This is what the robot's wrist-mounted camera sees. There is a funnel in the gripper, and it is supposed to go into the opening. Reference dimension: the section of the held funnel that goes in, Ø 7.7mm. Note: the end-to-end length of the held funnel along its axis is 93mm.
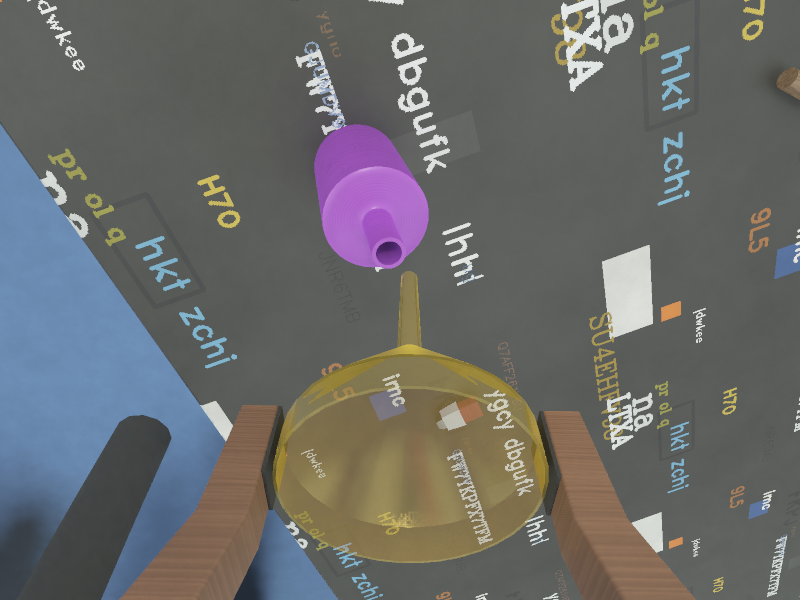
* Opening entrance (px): (389, 253)
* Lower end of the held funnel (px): (409, 278)
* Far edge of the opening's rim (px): (393, 264)
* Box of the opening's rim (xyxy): [376, 241, 401, 265]
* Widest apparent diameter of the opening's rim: 26 px
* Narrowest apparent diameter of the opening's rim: 23 px
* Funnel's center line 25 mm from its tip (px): (409, 316)
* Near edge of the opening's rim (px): (384, 242)
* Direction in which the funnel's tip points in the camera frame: [0.01, -0.56, 0.83]
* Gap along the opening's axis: 22 mm
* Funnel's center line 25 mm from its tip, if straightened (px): (423, 312)
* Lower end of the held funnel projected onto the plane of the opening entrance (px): (398, 253)
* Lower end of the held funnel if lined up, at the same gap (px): (398, 278)
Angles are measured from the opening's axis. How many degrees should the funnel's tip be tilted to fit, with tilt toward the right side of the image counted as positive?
-11°
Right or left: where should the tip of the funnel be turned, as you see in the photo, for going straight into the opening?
left
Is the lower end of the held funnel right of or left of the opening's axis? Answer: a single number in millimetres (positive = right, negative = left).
4
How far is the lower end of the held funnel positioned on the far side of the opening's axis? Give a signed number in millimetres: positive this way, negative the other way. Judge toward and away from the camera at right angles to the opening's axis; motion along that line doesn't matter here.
2
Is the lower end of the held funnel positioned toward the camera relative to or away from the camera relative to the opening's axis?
Away
